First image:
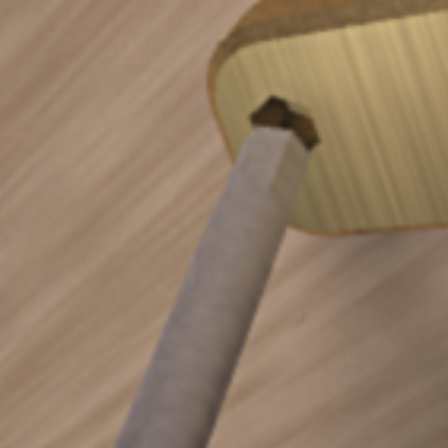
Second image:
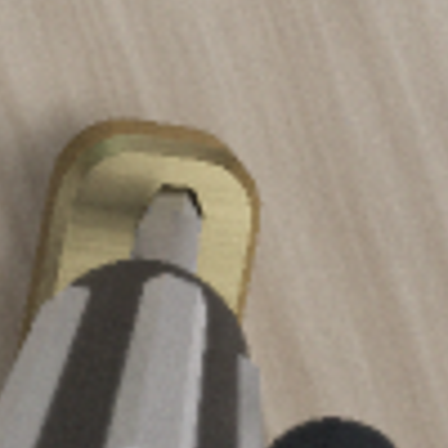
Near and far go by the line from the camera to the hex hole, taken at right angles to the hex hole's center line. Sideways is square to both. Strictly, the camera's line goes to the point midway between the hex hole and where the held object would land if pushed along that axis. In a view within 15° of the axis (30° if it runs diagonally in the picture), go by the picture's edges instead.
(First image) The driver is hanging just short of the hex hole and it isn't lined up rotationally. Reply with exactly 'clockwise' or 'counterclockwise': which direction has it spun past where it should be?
counterclockwise

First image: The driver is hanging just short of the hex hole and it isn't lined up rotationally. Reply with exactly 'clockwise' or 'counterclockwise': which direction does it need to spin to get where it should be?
clockwise

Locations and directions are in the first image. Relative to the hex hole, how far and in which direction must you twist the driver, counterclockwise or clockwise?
Twist it 11.0° clockwise.

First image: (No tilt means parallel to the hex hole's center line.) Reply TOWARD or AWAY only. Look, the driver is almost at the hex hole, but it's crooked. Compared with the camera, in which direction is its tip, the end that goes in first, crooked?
TOWARD

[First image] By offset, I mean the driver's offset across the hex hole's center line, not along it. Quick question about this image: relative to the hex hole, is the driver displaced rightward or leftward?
It's displaced rightward.

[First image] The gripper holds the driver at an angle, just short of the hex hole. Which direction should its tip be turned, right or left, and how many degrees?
Right, 10.1 degrees
